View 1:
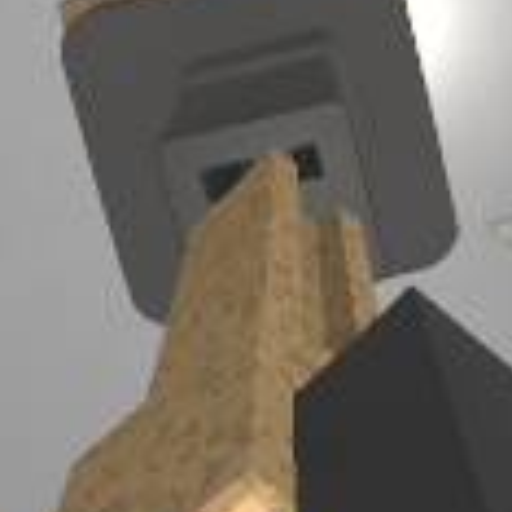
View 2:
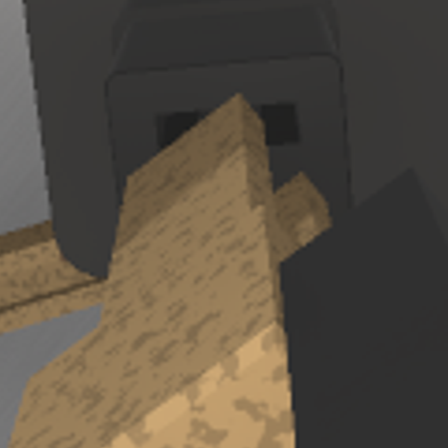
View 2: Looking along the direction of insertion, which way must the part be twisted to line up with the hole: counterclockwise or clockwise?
clockwise
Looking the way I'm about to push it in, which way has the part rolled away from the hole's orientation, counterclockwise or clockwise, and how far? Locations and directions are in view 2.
Counterclockwise, 32.7°.
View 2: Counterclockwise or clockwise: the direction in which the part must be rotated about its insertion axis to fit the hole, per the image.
clockwise
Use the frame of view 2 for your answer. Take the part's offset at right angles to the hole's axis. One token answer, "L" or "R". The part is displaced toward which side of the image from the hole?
L
